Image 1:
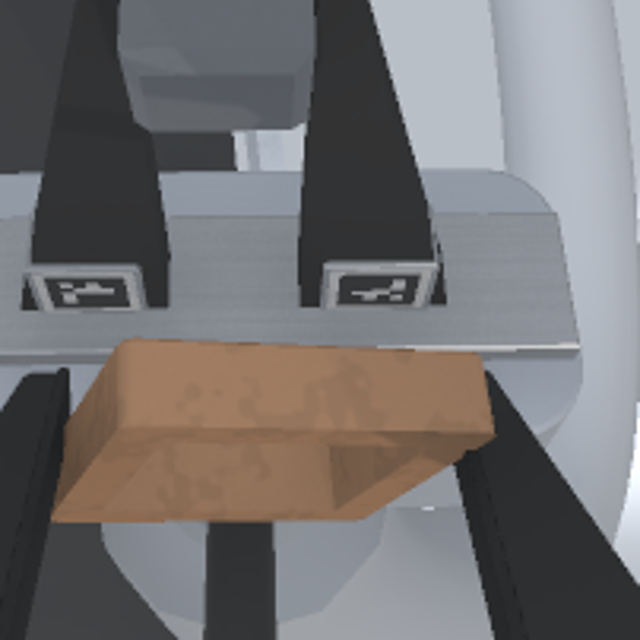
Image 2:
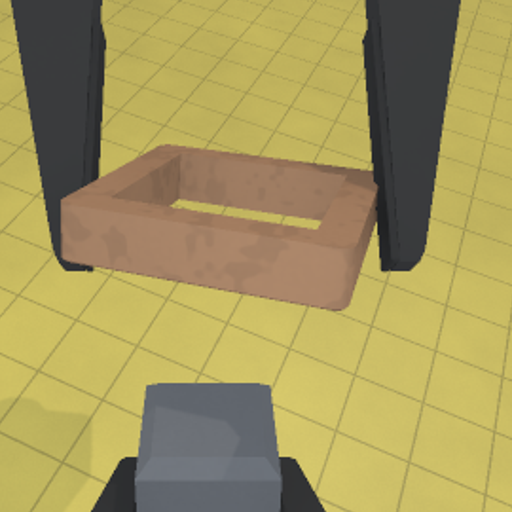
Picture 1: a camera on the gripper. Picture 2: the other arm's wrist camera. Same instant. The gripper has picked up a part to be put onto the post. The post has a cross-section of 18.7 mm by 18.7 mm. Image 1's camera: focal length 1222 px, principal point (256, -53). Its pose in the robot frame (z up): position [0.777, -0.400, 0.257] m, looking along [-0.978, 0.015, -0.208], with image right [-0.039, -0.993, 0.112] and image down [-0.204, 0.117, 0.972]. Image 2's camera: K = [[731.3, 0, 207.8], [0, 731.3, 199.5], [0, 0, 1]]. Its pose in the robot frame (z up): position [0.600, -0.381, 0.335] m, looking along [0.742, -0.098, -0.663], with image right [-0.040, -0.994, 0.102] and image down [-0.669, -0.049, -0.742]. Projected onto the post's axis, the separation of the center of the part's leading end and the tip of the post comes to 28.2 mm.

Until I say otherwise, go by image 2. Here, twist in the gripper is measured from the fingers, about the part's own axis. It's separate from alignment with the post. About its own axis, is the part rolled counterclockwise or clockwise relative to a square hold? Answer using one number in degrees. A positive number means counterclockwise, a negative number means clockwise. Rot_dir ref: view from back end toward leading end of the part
-18

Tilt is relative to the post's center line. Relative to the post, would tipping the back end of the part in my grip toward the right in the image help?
No

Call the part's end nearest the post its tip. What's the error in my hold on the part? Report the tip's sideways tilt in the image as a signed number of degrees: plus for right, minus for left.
-3°

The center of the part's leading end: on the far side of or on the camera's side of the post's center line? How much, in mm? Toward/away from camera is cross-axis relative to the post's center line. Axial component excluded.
camera's side, 0.6 mm

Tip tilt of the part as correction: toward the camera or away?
As correction, the tip should be tilted 7° away from the camera.

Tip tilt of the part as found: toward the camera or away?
As found, the tip is tilted 7° toward the camera.

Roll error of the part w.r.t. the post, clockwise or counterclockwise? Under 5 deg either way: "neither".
clockwise

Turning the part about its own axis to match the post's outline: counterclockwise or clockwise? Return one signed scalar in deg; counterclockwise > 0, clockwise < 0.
18

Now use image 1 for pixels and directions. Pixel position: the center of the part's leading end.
(253, 402)

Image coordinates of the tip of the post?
(219, 104)

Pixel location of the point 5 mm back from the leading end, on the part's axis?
(257, 461)

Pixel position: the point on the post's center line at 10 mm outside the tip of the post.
(218, 201)

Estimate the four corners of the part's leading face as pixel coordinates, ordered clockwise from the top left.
(120, 335), (487, 350), (352, 452), (49, 447)

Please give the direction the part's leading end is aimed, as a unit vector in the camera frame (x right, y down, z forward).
[-0.07, -0.80, 0.59]

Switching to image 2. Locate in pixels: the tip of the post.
(208, 417)

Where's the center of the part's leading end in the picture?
(234, 237)

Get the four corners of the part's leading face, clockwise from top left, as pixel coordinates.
(55, 260), (161, 187), (377, 219), (346, 314)

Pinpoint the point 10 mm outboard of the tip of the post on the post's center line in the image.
(208, 358)

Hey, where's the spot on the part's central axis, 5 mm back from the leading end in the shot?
(237, 198)

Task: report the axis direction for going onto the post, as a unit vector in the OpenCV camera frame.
[0.00, 0.91, 0.41]

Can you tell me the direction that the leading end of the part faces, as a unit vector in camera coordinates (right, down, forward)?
[-0.06, 0.95, 0.30]

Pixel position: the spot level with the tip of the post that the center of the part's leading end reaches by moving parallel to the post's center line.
(231, 421)

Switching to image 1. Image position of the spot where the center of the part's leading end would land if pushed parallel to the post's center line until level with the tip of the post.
(251, 106)
